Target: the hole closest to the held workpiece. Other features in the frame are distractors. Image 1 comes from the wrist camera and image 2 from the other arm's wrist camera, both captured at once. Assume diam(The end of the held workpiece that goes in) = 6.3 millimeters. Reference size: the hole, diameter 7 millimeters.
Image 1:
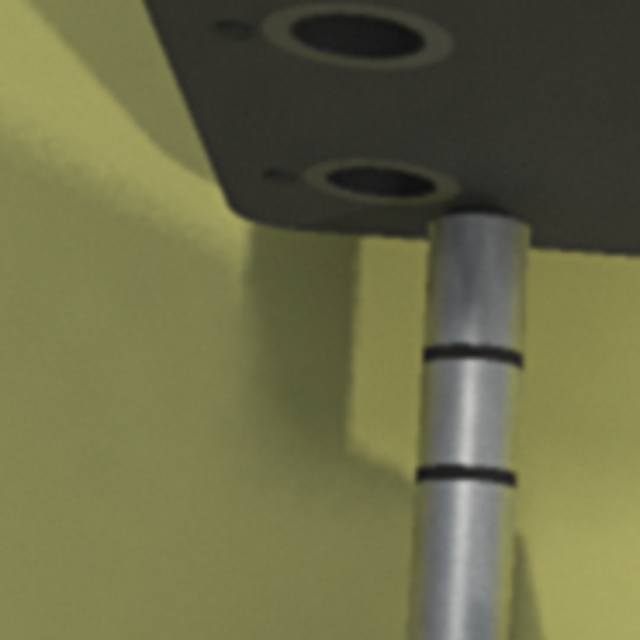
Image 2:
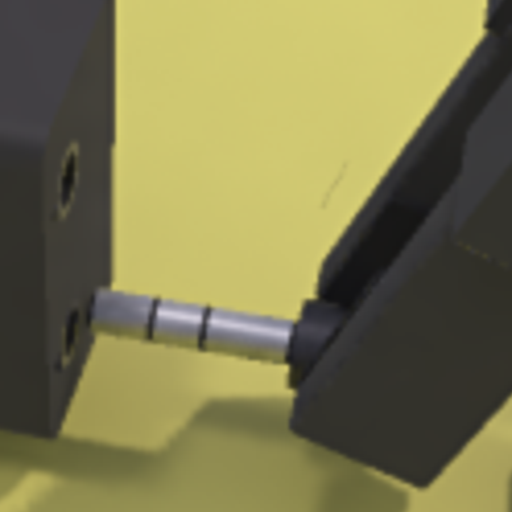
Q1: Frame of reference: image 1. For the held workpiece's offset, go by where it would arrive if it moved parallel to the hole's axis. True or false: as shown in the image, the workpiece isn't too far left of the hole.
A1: True
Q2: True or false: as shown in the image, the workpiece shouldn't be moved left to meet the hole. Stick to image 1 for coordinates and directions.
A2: False
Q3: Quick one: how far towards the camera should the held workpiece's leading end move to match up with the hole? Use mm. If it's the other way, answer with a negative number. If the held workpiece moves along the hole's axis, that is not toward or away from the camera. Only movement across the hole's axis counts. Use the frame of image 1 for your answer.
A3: 1
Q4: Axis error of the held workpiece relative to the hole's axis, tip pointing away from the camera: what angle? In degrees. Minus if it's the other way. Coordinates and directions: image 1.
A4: 0
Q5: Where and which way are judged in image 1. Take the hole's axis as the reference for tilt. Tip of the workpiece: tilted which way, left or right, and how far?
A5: 2° to the left
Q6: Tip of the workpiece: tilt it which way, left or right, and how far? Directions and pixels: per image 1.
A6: 2° to the right
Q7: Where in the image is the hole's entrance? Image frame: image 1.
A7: (381, 182)
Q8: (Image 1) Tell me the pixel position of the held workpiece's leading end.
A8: (480, 213)
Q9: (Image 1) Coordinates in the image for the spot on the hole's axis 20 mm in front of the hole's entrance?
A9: (353, 498)
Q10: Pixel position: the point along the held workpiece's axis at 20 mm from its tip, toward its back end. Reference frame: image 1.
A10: (463, 528)
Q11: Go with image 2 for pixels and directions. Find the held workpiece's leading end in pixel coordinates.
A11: (90, 309)
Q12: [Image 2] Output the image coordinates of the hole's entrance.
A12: (70, 332)
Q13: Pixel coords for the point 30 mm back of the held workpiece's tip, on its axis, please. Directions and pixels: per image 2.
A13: (296, 344)
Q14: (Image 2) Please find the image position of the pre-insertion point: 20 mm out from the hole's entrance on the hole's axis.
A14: (207, 358)
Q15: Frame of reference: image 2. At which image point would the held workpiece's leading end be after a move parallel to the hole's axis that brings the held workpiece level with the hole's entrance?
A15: (82, 307)
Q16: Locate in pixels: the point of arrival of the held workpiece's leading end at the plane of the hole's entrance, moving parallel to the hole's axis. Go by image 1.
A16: (482, 195)
